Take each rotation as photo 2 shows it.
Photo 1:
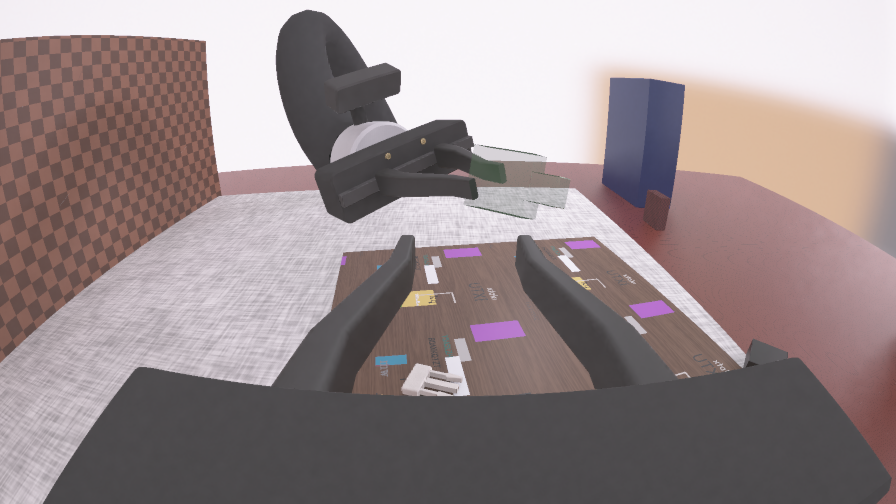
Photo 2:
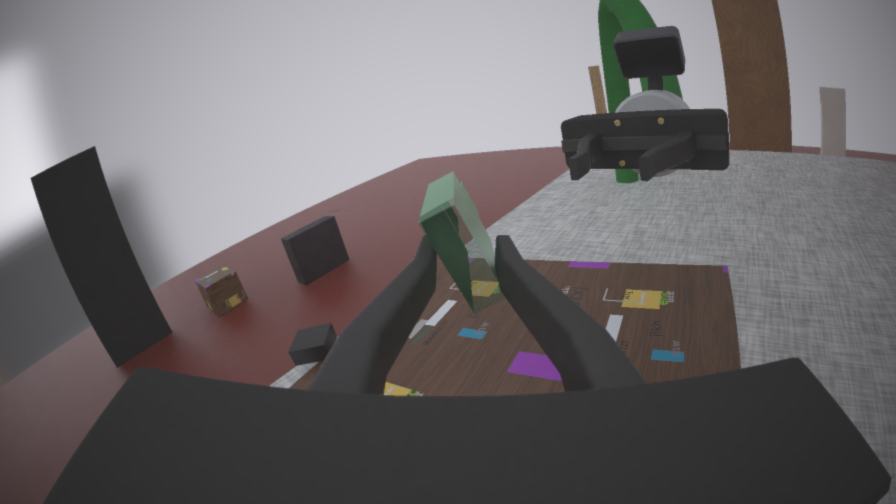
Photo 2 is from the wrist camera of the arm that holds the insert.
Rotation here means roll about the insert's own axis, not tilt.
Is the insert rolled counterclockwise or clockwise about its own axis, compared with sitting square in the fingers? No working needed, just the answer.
Counterclockwise
